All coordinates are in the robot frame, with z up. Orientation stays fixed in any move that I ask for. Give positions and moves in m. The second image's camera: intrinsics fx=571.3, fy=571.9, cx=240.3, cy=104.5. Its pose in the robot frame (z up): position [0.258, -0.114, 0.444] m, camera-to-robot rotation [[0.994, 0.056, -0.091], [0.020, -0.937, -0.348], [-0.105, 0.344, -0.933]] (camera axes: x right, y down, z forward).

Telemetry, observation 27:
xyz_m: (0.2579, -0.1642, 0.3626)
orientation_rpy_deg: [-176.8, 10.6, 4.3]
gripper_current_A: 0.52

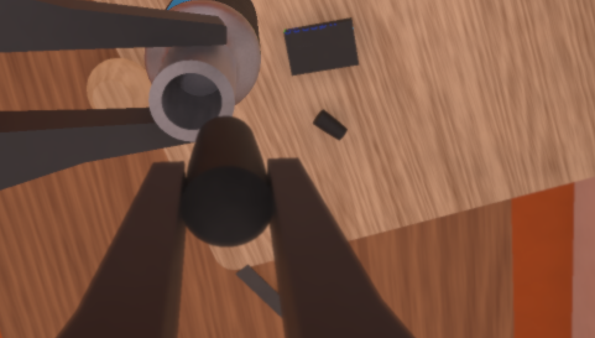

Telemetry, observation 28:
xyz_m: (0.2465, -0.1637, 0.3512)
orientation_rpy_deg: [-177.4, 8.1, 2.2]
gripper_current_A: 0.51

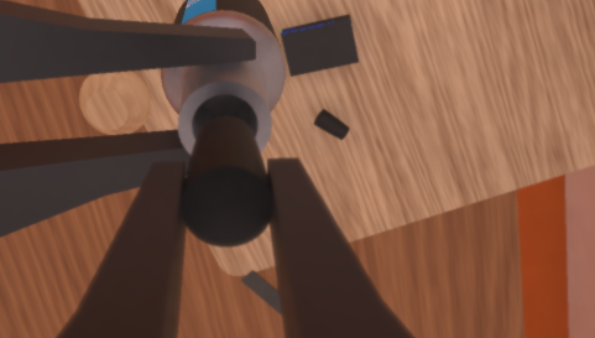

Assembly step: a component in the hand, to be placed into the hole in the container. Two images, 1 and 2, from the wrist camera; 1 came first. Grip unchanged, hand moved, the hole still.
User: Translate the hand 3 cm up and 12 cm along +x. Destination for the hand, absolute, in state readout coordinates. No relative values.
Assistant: (0.3665, -0.1637, 0.3812)

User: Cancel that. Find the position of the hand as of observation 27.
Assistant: (0.2579, -0.1642, 0.3626)
